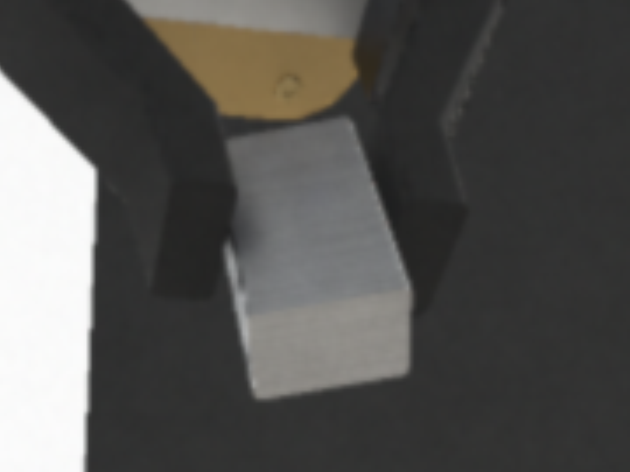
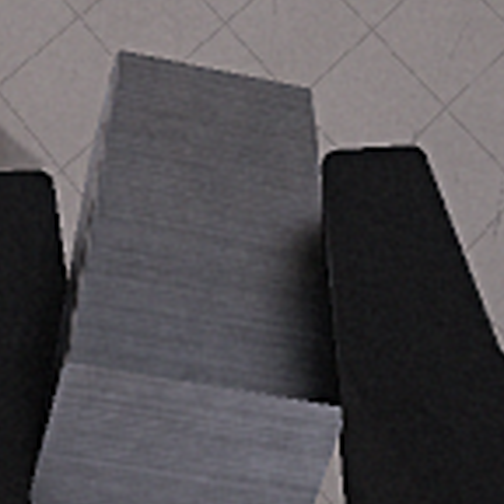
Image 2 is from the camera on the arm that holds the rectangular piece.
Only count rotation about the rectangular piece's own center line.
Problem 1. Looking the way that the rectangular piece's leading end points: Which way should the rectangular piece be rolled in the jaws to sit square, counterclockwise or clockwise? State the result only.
Counterclockwise
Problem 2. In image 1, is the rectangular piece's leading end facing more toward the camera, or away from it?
Toward
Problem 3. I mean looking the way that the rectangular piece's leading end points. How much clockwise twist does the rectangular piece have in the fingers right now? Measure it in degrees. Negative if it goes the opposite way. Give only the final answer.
18
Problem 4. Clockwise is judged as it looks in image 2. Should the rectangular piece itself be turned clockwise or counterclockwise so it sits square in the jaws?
Counterclockwise
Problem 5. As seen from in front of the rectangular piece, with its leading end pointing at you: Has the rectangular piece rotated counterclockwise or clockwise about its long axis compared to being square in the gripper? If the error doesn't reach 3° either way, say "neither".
Counterclockwise
